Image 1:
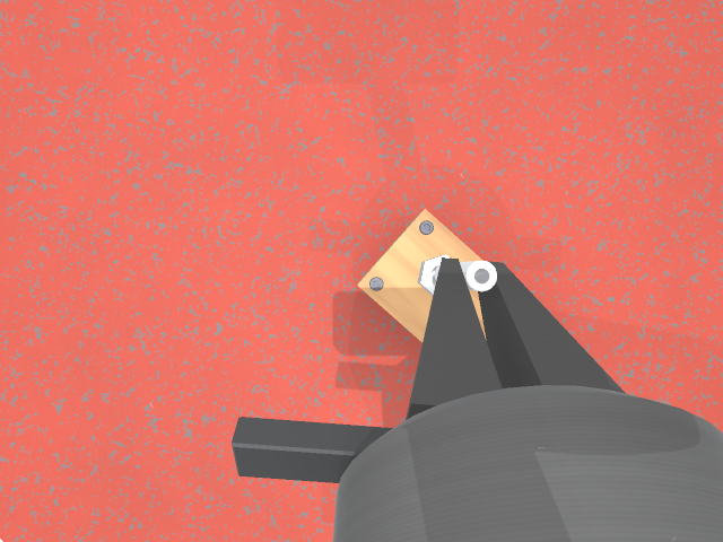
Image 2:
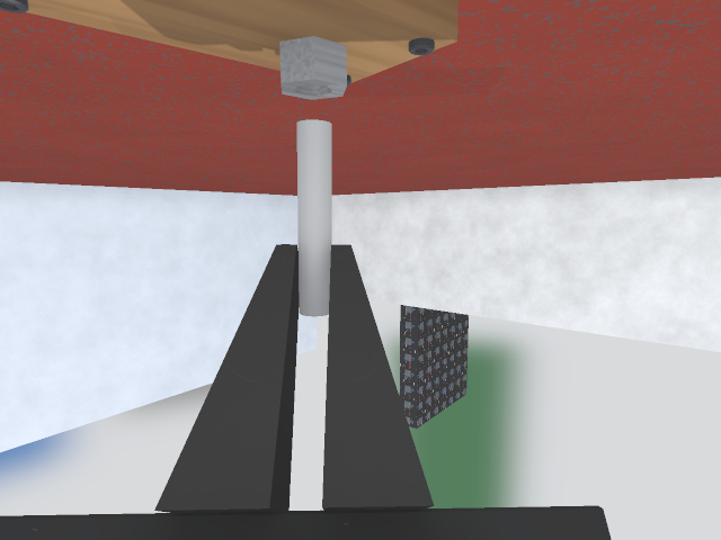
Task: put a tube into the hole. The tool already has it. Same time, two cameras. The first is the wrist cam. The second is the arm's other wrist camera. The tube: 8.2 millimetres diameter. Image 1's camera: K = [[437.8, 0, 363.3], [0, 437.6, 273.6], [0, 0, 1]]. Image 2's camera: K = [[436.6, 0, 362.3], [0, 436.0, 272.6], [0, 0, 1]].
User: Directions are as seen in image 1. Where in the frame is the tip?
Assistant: (445, 274)
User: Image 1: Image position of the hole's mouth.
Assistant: (441, 276)
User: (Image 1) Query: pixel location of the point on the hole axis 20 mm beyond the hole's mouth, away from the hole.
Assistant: (452, 277)
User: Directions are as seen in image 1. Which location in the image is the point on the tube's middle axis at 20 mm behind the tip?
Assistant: (458, 275)
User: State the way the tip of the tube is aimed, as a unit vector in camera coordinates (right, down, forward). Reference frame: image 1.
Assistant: [-0.02, -0.01, 1.00]
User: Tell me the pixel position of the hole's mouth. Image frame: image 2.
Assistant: (313, 90)
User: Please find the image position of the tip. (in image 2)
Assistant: (314, 123)
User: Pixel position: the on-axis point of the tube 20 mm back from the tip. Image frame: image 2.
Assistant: (314, 208)
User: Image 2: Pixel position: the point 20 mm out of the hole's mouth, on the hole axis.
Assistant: (314, 177)
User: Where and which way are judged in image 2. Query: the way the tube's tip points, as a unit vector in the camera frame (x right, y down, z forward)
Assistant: [0.01, -0.99, -0.13]
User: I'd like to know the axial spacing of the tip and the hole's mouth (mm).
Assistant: 7.3
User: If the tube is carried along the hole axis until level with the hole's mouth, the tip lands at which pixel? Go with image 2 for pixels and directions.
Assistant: (313, 91)
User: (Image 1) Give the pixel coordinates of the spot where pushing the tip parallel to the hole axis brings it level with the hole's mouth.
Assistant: (441, 274)
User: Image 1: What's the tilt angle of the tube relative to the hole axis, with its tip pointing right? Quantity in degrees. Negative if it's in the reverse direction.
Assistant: -0.6
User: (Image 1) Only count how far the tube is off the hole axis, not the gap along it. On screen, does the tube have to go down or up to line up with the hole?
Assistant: Down
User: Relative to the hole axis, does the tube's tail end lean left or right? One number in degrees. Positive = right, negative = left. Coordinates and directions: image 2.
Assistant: -0.6
